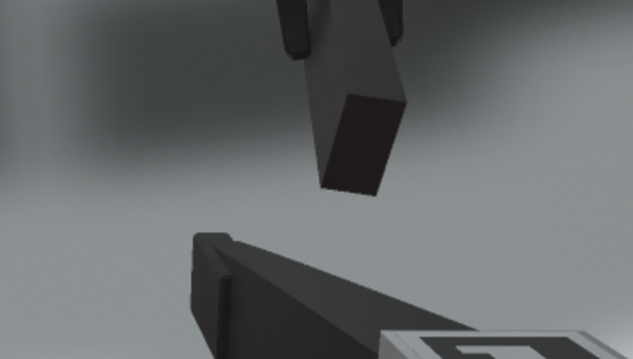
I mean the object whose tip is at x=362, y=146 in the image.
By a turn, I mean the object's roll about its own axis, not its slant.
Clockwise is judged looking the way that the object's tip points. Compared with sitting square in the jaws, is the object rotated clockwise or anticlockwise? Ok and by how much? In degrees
19° anticlockwise
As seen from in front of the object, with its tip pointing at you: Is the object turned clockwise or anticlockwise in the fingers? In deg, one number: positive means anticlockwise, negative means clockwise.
-19
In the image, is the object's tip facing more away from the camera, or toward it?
toward
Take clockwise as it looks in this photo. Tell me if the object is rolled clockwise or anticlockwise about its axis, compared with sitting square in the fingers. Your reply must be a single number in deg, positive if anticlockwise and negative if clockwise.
-19
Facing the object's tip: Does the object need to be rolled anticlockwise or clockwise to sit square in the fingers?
anticlockwise
